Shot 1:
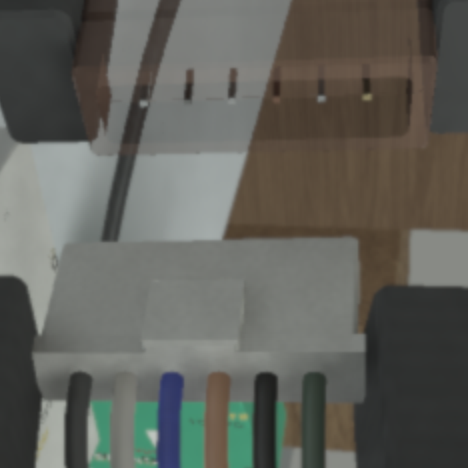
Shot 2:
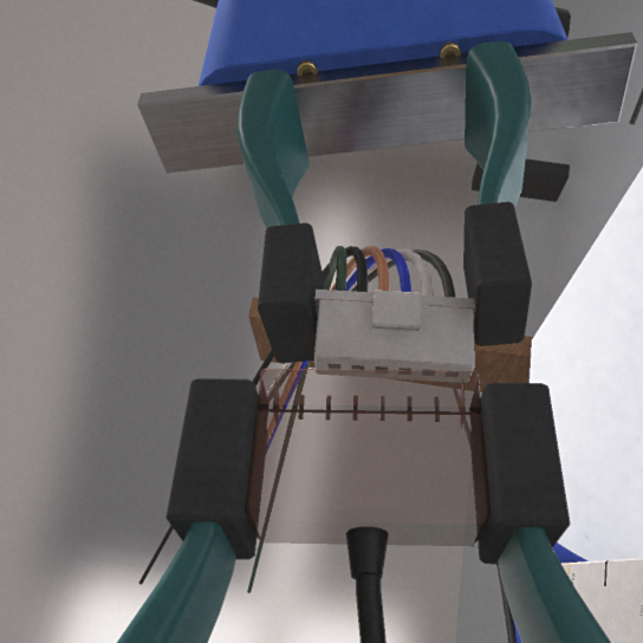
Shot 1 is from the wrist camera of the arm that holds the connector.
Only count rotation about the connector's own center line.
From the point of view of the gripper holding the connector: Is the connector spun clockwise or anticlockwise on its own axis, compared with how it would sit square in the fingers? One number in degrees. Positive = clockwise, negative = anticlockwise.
-8.3
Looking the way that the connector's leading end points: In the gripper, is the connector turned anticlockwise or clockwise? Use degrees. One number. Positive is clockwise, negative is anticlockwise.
-8.3
